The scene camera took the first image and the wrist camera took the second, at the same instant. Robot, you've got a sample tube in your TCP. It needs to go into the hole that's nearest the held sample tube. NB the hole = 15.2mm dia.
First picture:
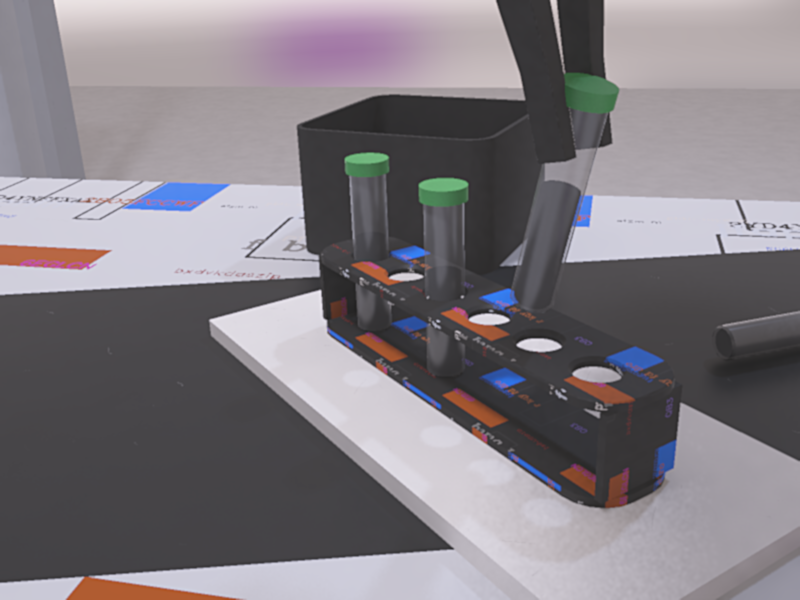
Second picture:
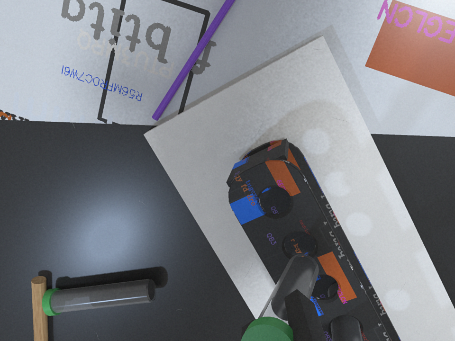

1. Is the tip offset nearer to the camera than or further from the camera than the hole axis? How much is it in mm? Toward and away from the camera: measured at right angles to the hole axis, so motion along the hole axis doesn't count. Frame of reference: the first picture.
Further, 4.5 mm

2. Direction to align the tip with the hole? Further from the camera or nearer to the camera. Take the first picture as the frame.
Nearer

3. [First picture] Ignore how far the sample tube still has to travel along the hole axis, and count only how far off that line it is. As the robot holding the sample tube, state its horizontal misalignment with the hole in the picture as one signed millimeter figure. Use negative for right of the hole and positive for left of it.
+3.0 mm

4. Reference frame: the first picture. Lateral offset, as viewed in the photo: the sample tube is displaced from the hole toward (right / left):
Left

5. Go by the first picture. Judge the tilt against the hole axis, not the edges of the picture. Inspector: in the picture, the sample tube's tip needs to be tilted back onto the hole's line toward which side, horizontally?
Right

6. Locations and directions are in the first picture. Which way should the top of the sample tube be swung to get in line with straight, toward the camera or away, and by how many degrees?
Away from the camera, 8°
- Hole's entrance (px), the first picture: (539, 339)
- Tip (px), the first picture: (531, 302)
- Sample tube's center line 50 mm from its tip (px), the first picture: (568, 161)
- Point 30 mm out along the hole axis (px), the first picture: (541, 253)
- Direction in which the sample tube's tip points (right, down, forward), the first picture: [-0.14, 0.84, 0.53]
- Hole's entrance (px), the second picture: (299, 246)
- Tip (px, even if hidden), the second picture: (303, 268)
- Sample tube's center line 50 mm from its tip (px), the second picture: (282, 316)
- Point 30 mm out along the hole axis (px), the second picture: (299, 280)
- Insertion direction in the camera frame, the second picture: [0.16, -0.32, 0.93]
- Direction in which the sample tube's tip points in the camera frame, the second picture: [0.31, -0.14, 0.94]
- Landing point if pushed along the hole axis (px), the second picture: (303, 255)
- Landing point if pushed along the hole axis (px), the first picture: (530, 333)
